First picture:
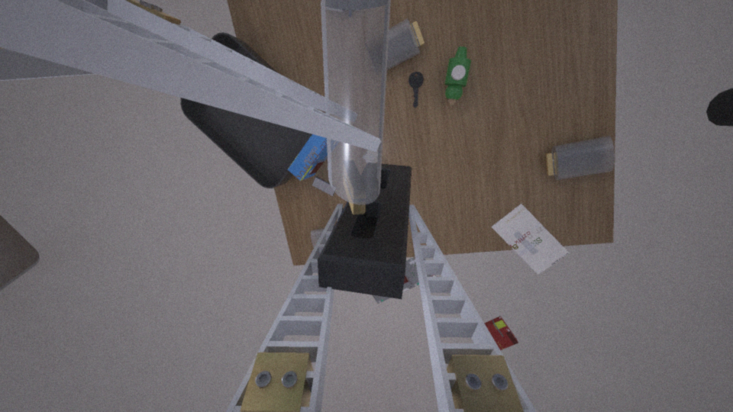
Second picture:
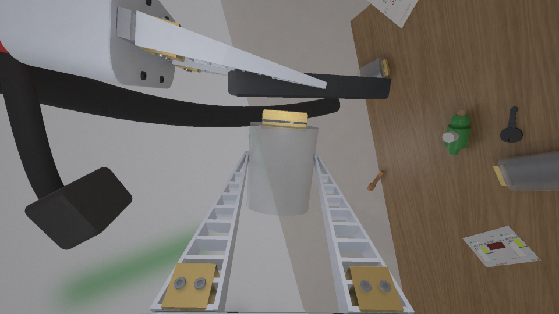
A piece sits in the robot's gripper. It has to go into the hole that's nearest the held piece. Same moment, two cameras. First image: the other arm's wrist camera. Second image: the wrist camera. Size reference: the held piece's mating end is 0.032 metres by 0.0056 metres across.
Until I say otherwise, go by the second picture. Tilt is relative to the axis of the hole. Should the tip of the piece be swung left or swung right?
It should be swung left.
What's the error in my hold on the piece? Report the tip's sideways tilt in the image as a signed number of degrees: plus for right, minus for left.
3°
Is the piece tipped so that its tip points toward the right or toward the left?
Its tip points toward the right.
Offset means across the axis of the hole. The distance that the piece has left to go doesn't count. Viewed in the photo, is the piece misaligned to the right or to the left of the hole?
Right
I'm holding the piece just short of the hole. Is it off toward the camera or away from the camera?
It's off toward the camera.
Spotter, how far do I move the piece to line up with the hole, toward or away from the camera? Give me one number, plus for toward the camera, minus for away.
-6.8 mm
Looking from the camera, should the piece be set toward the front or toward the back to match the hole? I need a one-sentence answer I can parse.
It should be set toward the back.
